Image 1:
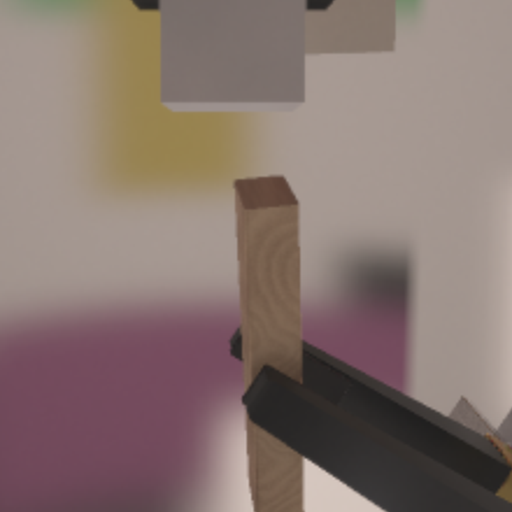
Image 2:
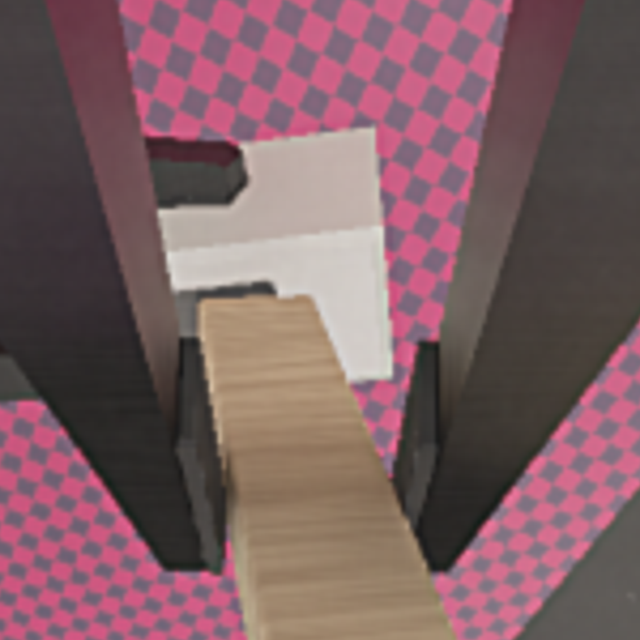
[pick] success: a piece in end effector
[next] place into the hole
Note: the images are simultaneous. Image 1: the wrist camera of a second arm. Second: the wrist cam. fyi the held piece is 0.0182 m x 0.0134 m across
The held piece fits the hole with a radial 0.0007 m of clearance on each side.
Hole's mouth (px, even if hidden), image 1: (232, 99)
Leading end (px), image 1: (264, 191)
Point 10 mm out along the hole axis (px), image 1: (232, 142)
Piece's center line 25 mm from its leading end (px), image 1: (267, 279)
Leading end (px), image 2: (257, 340)
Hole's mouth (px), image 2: (226, 329)
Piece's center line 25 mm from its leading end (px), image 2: (276, 407)
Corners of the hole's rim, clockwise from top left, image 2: (165, 295), (274, 282), (285, 361), (181, 373)
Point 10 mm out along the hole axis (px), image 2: (222, 354)
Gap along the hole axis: 24 mm
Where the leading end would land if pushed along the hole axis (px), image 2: (264, 278)
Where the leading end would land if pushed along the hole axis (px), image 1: (265, 96)

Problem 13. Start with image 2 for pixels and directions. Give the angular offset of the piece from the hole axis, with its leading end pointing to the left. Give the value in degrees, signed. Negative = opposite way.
8

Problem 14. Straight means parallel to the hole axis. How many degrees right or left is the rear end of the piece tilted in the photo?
8° right.

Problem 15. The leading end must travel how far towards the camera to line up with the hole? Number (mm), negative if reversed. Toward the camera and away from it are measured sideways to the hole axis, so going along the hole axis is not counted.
-10

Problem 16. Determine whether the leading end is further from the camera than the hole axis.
No

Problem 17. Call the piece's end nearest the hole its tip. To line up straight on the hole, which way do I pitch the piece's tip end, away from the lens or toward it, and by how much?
Toward the lens, 5°

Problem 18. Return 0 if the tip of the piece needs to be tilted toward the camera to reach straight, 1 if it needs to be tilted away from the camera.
0

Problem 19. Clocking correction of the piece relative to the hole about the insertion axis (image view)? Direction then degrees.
CCW 8 deg
